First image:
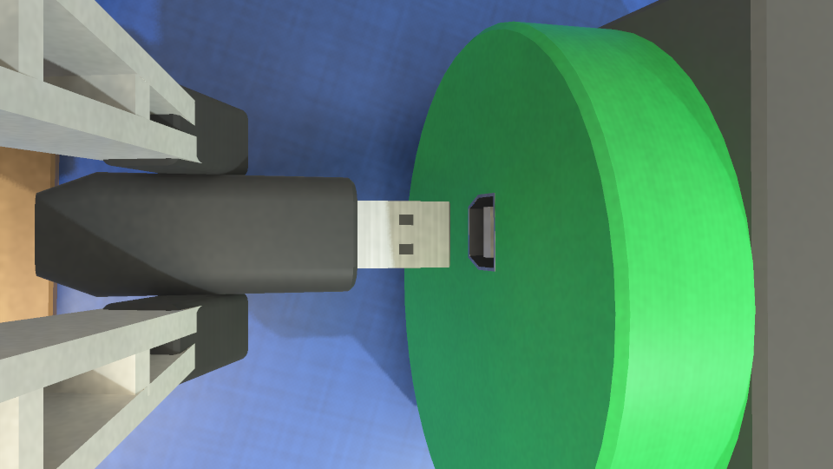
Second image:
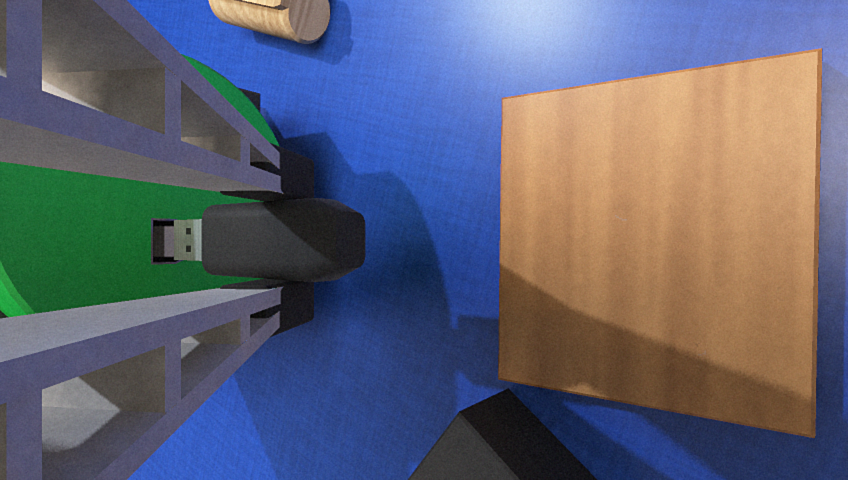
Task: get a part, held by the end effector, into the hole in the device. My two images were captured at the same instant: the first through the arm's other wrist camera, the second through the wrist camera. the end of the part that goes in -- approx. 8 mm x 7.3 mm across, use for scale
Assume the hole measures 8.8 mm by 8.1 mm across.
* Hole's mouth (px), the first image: [481, 232]
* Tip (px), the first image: [440, 234]
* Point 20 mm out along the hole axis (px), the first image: [325, 232]
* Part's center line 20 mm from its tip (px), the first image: [282, 234]
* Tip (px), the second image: [189, 240]
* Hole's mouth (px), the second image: [171, 241]
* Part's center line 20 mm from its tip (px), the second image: [248, 240]
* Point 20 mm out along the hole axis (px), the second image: [227, 241]
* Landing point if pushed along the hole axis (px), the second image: [176, 240]
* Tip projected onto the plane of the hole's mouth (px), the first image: [477, 234]

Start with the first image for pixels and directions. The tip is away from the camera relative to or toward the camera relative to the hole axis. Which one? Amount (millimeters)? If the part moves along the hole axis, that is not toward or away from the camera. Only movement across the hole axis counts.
Away, 1 mm

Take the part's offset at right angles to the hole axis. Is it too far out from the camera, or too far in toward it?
Too far out from the camera, 1 mm.

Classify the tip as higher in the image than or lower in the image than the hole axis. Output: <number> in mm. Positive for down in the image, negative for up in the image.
0

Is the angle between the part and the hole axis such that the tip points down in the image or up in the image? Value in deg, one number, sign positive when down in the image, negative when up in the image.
0
